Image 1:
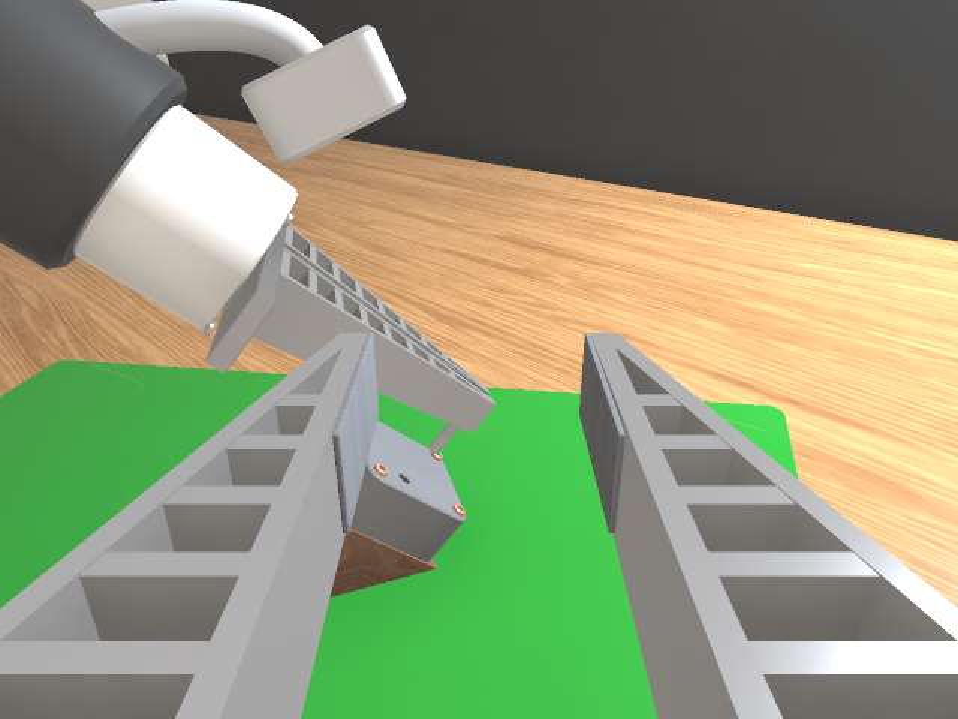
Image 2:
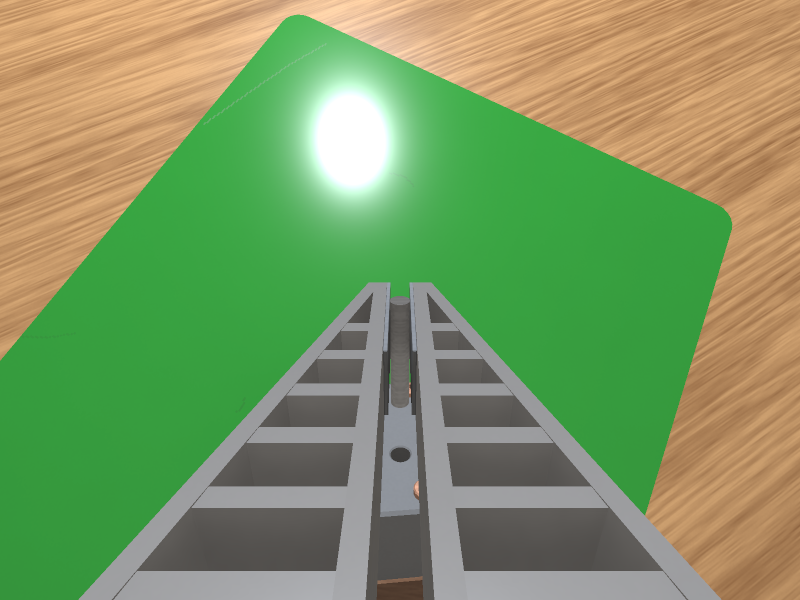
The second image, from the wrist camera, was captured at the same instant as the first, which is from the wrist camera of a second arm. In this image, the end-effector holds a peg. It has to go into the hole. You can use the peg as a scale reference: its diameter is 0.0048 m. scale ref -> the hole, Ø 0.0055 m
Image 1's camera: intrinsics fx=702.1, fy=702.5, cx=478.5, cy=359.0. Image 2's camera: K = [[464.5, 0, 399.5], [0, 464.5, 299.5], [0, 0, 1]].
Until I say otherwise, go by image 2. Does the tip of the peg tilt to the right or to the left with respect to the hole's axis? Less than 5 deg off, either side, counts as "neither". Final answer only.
neither
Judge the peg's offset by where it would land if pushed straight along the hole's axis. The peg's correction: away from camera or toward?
Toward the camera.
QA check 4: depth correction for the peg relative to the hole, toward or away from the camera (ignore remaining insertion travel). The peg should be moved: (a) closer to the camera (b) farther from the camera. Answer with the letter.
a
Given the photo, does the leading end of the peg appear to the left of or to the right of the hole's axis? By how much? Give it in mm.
0 mm
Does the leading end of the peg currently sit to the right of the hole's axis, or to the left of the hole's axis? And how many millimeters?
0 mm
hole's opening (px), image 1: (404, 478)
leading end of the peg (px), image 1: (432, 450)
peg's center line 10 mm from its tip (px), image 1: (447, 431)
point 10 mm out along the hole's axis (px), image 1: (419, 460)
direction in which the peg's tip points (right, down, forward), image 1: [-0.63, 0.76, 0.18]
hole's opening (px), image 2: (400, 453)
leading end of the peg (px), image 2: (399, 402)
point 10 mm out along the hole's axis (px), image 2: (400, 425)
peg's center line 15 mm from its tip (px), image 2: (399, 353)
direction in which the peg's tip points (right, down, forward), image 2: [0.00, 0.90, 0.44]
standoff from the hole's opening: 16 mm
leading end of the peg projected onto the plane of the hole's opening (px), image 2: (399, 449)
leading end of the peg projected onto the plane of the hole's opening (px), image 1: (407, 480)
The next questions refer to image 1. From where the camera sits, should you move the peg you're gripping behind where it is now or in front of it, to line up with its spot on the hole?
In front
